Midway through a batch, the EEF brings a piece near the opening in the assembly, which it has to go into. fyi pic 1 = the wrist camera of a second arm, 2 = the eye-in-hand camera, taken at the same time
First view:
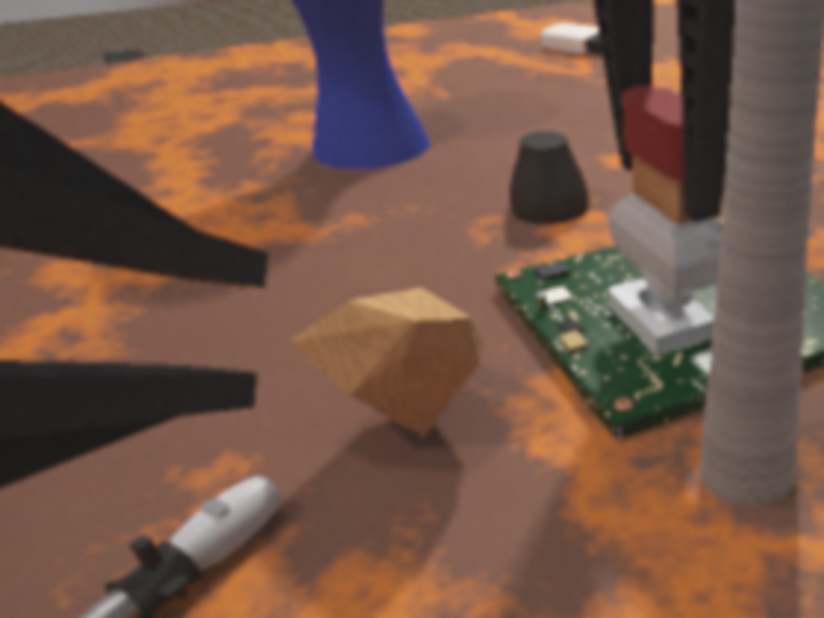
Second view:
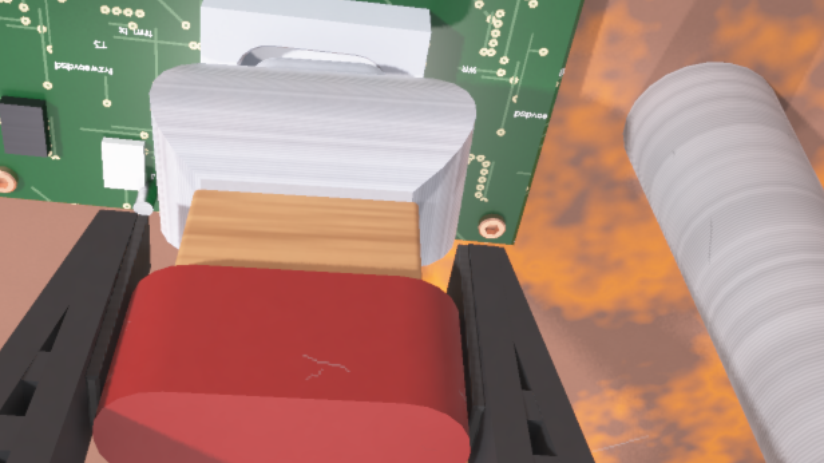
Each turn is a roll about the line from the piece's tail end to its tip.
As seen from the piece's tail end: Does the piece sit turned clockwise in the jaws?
no
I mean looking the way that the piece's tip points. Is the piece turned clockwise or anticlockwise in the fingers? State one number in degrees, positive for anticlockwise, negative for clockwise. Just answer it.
+3
